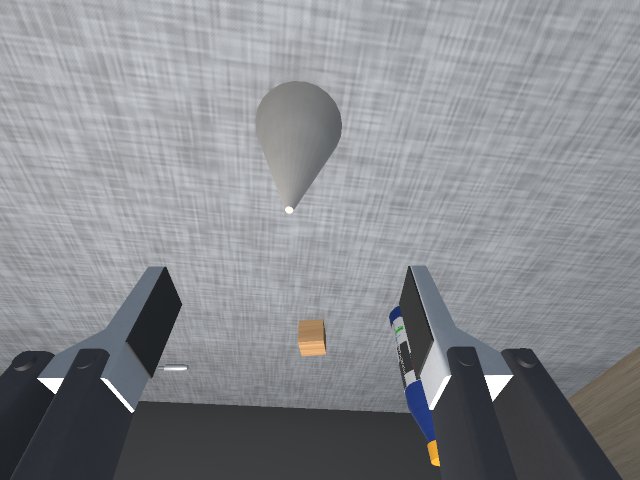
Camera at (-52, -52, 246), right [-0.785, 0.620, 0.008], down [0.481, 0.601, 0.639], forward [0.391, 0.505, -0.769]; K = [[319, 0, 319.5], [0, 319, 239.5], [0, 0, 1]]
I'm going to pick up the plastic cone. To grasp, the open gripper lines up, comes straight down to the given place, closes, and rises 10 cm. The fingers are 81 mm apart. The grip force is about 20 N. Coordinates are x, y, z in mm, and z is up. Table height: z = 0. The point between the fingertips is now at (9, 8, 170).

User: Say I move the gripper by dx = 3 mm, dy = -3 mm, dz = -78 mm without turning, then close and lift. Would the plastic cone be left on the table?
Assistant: No.
